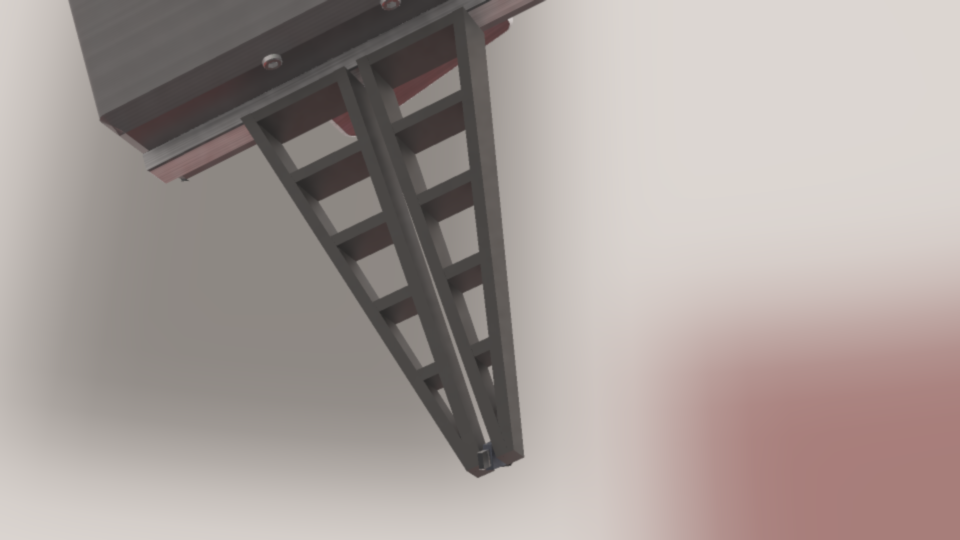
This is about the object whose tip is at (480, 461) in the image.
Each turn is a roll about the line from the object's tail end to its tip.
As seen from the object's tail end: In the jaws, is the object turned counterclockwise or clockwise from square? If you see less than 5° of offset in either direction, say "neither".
counterclockwise
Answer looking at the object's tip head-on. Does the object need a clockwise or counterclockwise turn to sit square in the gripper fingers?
counterclockwise
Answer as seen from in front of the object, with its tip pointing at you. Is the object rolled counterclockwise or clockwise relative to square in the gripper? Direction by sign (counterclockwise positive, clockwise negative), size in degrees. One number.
-17.2
